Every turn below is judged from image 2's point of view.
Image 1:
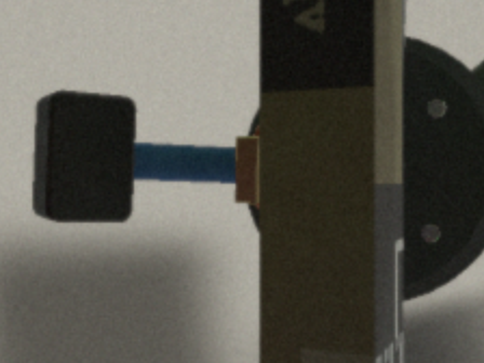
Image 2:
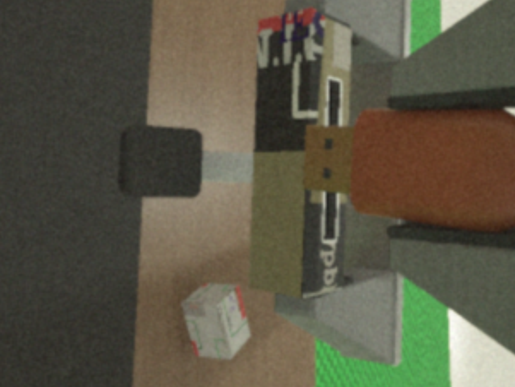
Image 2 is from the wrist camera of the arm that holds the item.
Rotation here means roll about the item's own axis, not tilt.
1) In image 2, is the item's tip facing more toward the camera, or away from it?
Away

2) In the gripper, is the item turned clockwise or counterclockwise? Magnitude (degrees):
0 degrees
